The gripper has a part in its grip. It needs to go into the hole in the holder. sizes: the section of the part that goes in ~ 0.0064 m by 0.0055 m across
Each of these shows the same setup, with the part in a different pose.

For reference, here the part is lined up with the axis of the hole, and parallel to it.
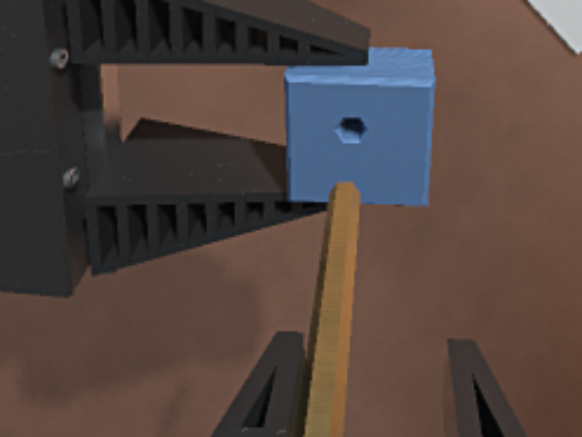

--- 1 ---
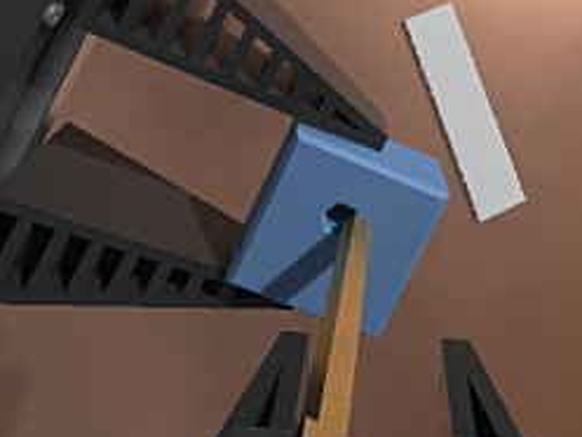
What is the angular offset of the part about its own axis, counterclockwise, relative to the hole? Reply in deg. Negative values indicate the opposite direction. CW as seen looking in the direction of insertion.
1
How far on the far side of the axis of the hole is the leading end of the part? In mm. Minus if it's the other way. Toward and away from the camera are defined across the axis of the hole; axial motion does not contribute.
1.6
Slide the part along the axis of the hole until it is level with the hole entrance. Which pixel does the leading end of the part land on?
(357, 226)
